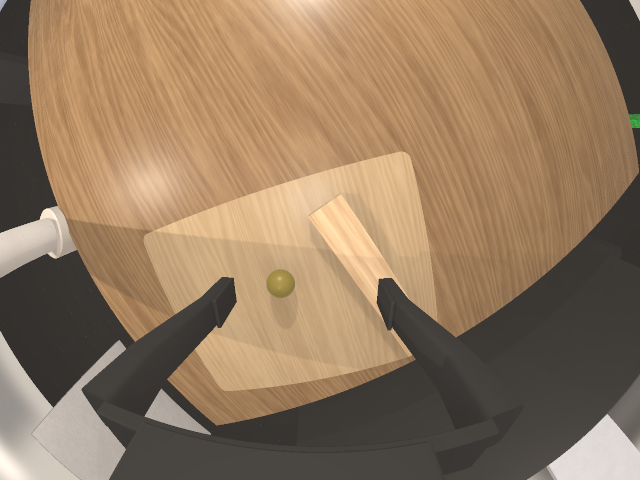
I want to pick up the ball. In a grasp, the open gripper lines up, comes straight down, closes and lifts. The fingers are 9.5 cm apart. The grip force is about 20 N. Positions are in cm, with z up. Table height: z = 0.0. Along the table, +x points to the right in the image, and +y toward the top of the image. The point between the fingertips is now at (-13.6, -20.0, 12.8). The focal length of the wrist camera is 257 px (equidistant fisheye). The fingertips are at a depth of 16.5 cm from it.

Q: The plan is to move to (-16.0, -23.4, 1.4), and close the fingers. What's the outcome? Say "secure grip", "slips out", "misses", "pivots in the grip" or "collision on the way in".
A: secure grip
